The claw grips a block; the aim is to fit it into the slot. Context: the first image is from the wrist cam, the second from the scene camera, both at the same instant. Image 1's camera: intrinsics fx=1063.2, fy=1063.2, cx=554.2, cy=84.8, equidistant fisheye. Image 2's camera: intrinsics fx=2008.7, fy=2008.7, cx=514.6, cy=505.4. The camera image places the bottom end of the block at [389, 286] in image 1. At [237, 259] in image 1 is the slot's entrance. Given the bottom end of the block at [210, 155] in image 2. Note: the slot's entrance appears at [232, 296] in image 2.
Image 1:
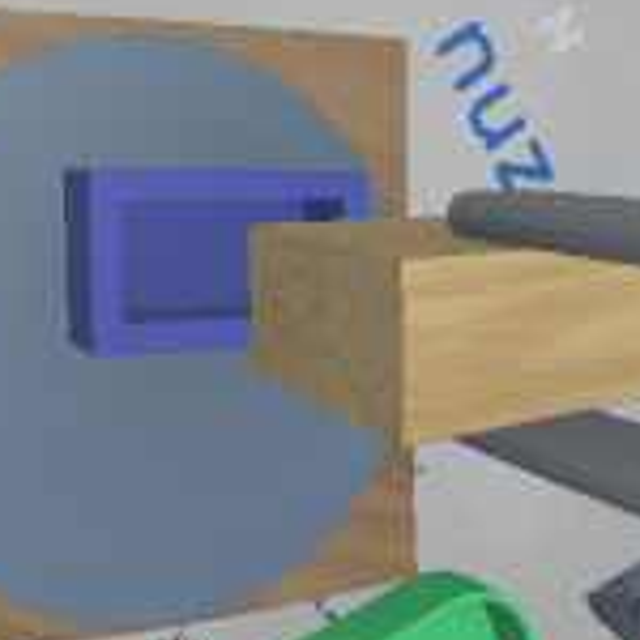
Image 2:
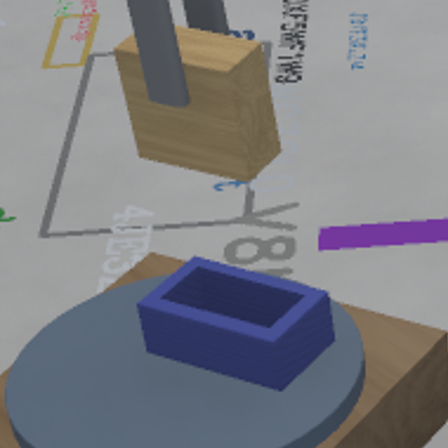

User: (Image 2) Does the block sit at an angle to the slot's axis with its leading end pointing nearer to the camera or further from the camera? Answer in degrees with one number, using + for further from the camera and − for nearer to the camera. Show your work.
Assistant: If it were straight, the block would be seen about 62° from end-on
It's seen about 60° from end-on
Its tail end leans 62 - 60 = 2° nearer to the camera, so its leading end points further from the camera
Answer: +2
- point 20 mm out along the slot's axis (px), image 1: [283, 268]
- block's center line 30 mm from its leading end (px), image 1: [521, 320]
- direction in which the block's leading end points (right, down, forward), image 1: [-0.63, 0.02, 0.78]
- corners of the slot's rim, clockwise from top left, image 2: [159, 298], [197, 266], [305, 295], [269, 328]
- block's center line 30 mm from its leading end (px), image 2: [192, 70]
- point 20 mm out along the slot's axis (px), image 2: [223, 244]
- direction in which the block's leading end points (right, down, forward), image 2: [0.08, 0.75, 0.66]
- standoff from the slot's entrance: 52.8 mm
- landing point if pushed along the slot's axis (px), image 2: [235, 297]
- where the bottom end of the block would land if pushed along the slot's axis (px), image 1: [242, 259]
